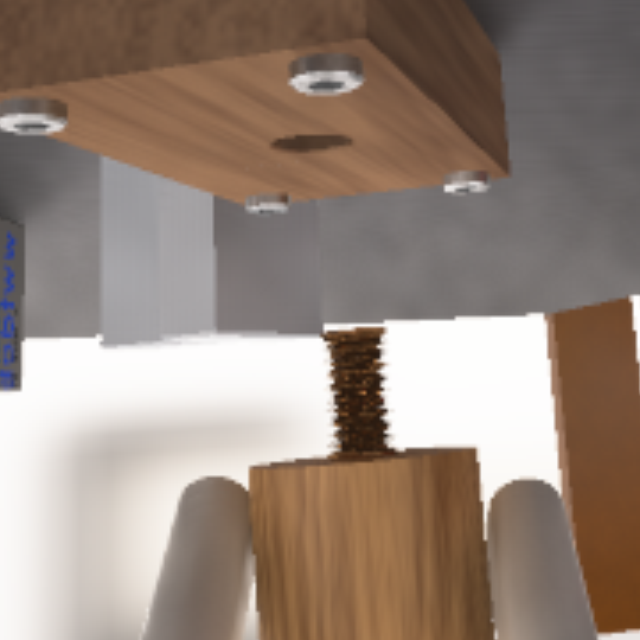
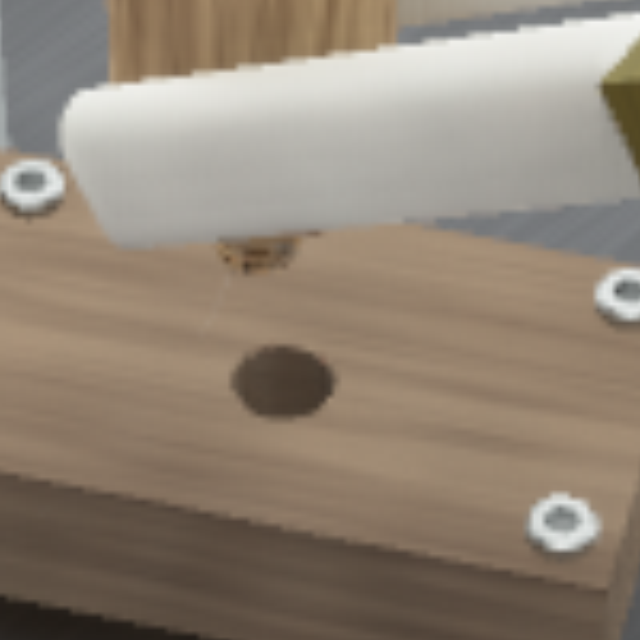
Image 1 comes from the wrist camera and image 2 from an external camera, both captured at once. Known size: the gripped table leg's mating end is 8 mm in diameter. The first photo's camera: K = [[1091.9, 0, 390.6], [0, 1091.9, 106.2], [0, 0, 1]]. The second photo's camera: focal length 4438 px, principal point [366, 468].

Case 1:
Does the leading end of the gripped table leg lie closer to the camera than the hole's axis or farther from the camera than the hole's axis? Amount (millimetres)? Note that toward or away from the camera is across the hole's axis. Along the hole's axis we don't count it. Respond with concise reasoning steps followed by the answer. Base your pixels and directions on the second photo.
The second photo: tip at [257, 245], hole at [282, 380]
The first photo: tip at [353, 330], hole at [311, 144]
Let g be the gap along the axis, d the offset away from the second photo's camera, and s the offset to the right in the second photo
s ≈ -2.1 mm
In the second photo it looks 12.4 mm out along the axis: 0.67 g + 0.74 d = 12.4
In the first photo it looks 21.2 mm out along the axis: 0.98 g + 0.13 d - 0.18 s = 21.2
Solving: g = 21.6 mm, d = -2.8 mm
Answer: Closer, 2.8 mm
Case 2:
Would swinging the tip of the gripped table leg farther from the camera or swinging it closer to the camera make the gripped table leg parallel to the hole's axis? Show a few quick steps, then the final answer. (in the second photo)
If it were straight, the gripped table leg would be seen about 44° from end-on
It's seen about 43° from end-on
Its tail end leans 44 - 43 = 1° closer to the camera, so its tip points farther from the camera
Answer: Closer
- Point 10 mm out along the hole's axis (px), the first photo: [315, 228]
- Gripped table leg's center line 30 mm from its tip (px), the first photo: [375, 618]
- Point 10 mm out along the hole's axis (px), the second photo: [281, 308]
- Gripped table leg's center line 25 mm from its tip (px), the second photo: [252, 49]
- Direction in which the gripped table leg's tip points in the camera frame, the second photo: [0.00, 0.64, 0.77]
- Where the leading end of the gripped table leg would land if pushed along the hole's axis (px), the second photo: [261, 405]
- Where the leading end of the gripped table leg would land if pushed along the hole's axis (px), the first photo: [343, 142]
